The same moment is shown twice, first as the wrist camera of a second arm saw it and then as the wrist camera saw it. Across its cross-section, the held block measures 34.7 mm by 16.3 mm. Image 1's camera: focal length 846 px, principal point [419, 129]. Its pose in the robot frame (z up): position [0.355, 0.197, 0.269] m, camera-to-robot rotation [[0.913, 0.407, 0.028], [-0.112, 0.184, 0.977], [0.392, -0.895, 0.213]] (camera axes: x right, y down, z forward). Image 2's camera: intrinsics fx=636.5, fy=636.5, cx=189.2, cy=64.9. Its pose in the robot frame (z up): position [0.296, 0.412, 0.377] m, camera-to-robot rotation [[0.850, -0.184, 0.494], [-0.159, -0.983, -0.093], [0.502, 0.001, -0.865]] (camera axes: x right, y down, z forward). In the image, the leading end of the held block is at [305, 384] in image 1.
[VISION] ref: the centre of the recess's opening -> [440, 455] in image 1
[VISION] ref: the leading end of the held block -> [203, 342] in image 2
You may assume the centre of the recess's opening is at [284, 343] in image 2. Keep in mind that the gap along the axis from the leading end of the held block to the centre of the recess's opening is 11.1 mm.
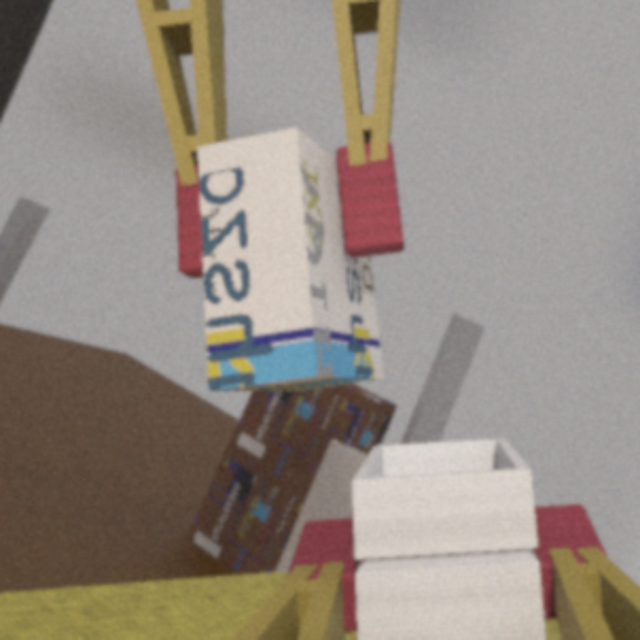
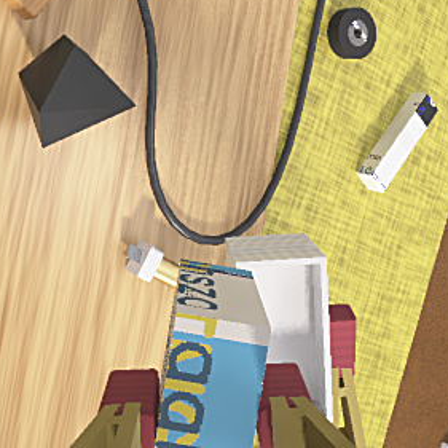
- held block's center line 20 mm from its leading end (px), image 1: [296, 259]
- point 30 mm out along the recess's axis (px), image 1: [427, 252]
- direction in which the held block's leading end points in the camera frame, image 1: [0.12, 0.94, -0.32]
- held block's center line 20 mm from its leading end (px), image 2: [205, 381]
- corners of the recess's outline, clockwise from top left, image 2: [242, 268], [320, 263], [326, 416], [248, 422]
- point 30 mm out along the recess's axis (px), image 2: [317, 409]
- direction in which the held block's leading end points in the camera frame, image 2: [0.00, 0.06, 1.00]
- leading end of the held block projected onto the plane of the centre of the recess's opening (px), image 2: [199, 322]
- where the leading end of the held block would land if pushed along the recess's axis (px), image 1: [307, 459]
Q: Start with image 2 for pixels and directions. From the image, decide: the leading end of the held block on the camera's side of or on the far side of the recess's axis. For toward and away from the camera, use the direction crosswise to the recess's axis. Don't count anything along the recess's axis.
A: camera's side
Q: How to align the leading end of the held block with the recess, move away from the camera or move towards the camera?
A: away
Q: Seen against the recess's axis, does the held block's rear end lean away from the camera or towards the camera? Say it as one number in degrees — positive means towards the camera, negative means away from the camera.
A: +4
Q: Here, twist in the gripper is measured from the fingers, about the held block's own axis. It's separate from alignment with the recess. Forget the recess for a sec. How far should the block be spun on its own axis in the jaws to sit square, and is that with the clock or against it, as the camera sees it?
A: 12 degrees against the clock
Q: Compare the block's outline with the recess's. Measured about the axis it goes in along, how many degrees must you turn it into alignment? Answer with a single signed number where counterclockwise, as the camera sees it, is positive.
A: +12 degrees
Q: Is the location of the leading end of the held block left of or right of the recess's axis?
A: left
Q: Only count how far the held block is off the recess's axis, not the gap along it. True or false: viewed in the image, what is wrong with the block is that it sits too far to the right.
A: False
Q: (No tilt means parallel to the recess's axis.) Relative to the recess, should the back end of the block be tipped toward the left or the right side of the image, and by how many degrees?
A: Toward the right side, 3 degrees
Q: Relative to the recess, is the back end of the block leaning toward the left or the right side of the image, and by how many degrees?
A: Toward the left side, 3 degrees
